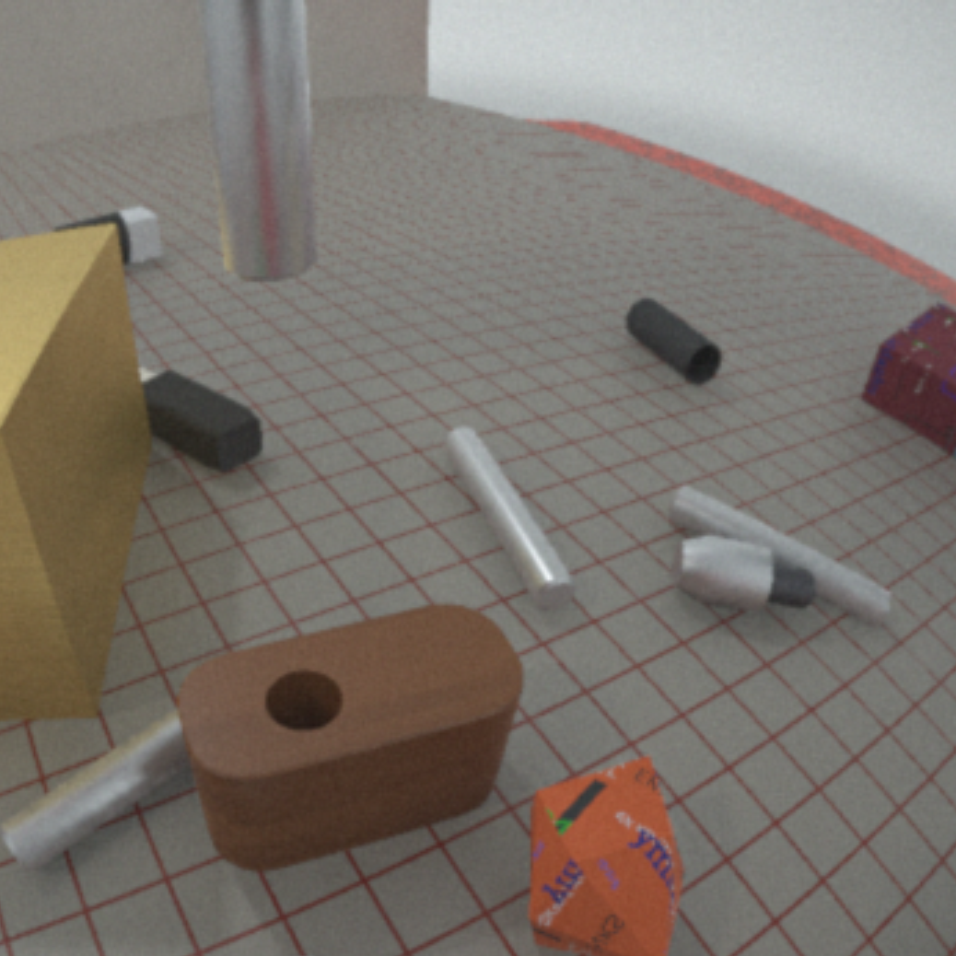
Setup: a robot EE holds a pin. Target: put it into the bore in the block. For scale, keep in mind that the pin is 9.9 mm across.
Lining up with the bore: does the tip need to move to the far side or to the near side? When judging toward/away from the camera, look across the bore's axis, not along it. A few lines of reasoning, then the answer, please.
Tip at (271, 269), bore at (304, 699)
Gap along the axis ≈ 60.4 mm
Pushed straight in, it lands at (294, 650)
Its miss has a component of 49.3 px to the far side
Scale that way ≈ 5.02 px/mm
Offset = 49.3 / 5.02 = 9.8 mm
So: Near side

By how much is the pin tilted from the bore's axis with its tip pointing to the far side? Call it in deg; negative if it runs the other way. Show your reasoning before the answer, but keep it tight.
If it were straight, the pin would be seen about 70° from end-on
It's seen about 70° from end-on
Its top leans 70 - 70 = 0°
So: 0
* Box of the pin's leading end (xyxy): [234, 257, 308, 282]
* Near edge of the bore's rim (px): (305, 731)
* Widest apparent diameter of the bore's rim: 78 px
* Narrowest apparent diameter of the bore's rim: 60 px
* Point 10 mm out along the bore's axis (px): (301, 654)
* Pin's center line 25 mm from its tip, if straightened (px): (257, 42)
